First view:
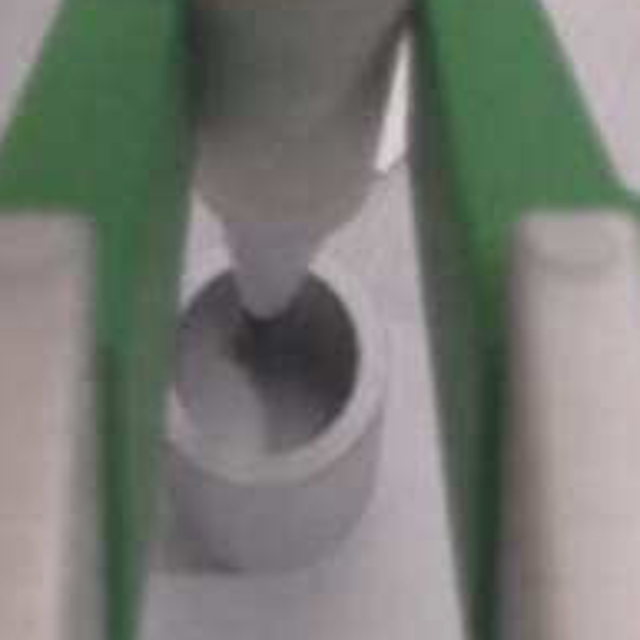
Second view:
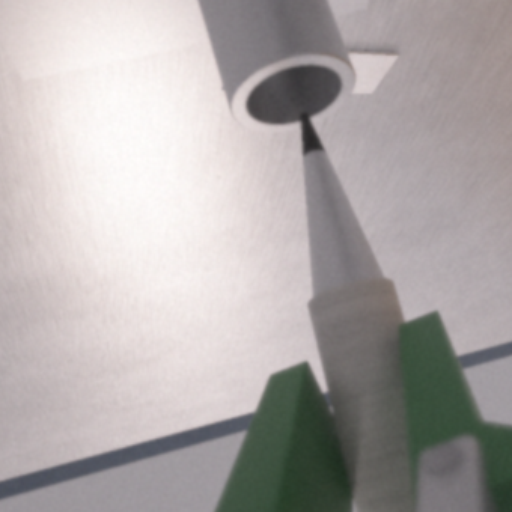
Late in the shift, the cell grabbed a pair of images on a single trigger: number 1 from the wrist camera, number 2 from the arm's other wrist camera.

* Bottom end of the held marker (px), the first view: (260, 330)
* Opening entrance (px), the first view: (265, 354)
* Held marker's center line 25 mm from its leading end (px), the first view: (273, 227)
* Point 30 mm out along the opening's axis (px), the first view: (260, 241)
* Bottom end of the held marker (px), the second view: (303, 114)
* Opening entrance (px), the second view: (294, 96)
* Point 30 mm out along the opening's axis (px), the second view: (337, 222)
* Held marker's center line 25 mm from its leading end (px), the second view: (332, 224)
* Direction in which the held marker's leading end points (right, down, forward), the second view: [-0.26, -0.90, 0.34]
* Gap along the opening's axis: 4 mm
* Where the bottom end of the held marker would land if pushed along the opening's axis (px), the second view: (298, 97)
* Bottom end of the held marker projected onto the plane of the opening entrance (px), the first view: (261, 345)
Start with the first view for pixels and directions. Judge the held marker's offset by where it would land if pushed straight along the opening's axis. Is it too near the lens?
No
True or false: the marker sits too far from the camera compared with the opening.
True
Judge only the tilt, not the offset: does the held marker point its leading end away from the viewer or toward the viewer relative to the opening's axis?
Toward
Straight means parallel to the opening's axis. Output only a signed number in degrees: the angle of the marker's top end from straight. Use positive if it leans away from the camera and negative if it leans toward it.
2
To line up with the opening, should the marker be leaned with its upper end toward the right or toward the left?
Its upper end should be leaned toward the left.
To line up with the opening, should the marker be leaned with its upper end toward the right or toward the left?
Its upper end should be leaned toward the left.
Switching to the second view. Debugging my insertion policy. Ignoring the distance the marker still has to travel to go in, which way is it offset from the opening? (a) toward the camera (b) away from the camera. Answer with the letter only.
b
